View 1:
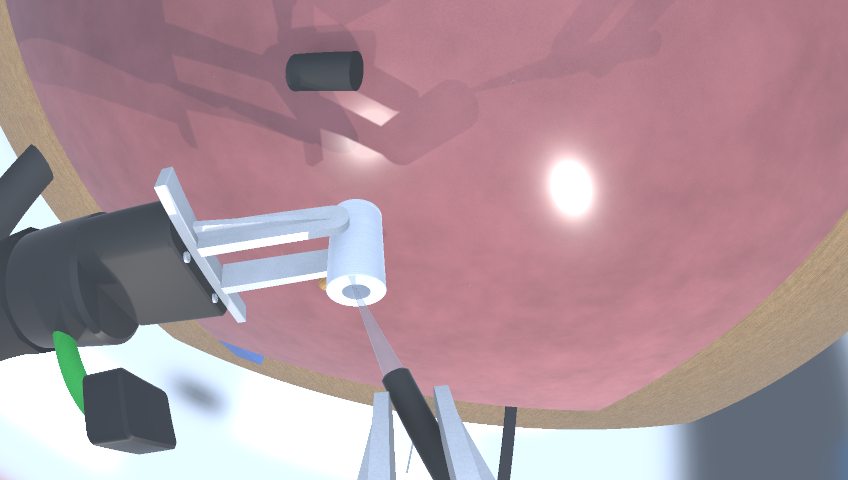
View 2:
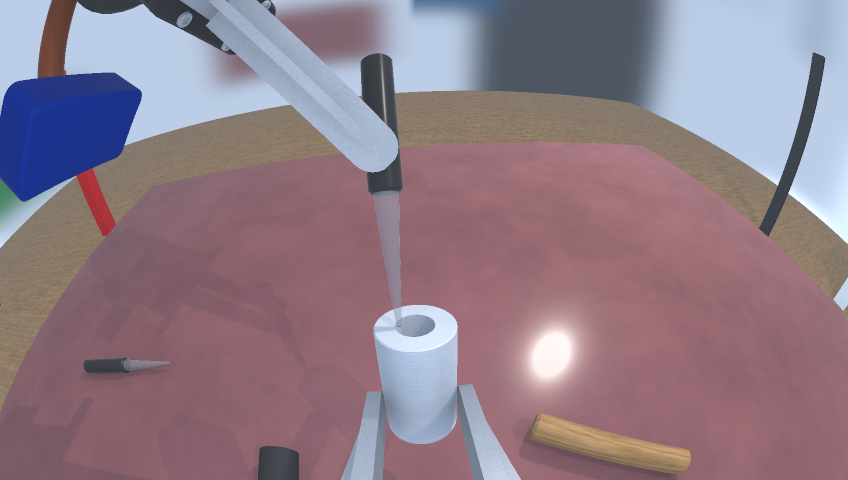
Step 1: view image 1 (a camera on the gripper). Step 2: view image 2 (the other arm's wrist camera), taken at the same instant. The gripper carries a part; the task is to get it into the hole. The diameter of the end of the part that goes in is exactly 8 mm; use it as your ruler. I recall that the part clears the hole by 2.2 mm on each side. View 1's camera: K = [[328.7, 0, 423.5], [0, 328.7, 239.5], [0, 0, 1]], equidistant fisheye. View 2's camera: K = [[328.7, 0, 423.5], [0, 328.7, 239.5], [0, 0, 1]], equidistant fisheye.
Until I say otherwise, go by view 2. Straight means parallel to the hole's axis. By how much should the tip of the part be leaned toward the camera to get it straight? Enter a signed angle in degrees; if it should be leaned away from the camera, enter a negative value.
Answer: -20°

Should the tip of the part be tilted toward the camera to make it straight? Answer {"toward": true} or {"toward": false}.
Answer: {"toward": false}

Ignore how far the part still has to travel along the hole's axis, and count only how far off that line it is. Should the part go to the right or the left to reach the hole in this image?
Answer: The right

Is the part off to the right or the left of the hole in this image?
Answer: The left
